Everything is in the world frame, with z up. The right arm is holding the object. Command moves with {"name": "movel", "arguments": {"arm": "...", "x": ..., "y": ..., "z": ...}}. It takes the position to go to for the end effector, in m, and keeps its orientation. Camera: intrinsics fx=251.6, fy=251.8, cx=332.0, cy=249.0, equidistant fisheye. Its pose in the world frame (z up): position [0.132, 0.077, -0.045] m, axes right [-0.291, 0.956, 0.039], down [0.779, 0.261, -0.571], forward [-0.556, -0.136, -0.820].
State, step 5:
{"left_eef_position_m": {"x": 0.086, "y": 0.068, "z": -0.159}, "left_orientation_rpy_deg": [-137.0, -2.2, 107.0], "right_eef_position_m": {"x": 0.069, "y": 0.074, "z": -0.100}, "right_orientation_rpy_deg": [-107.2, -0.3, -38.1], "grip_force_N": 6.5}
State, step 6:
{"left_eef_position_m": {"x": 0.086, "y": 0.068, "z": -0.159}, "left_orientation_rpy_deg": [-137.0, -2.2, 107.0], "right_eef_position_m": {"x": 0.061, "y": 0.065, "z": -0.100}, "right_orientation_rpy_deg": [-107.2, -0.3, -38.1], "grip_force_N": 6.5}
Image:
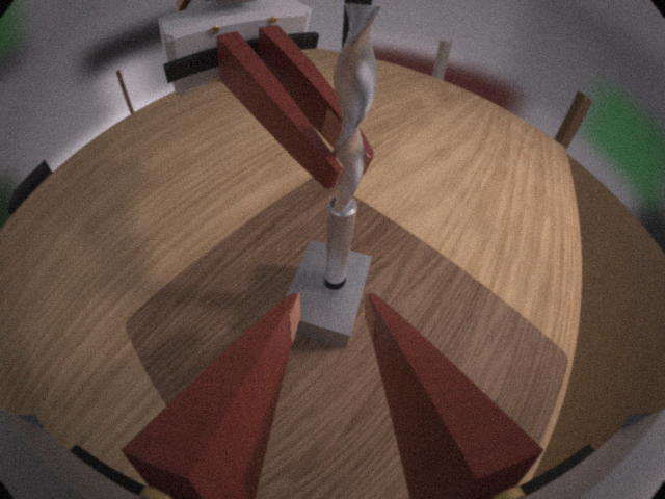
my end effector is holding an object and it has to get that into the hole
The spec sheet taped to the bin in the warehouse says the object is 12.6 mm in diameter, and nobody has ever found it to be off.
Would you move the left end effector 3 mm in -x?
{"name": "movel", "arguments": {"arm": "left", "x": 0.083, "y": 0.068, "z": -0.159}}

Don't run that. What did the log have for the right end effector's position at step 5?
{"x": 0.069, "y": 0.074, "z": -0.100}

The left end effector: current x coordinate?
0.086 m
